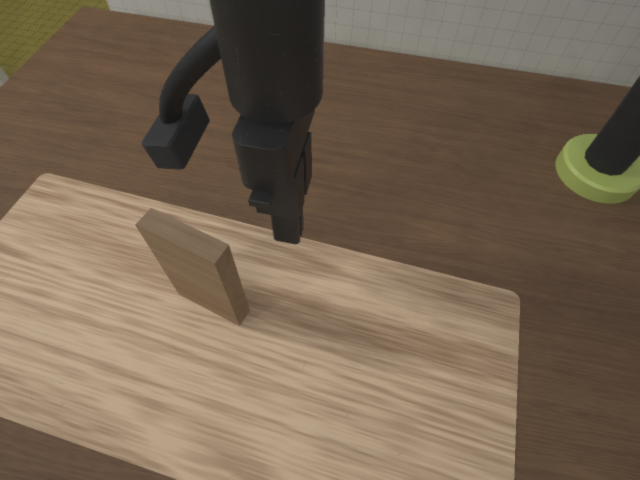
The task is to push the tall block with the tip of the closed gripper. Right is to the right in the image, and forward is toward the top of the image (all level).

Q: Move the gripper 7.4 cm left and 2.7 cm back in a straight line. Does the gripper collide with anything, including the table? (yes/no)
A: yes
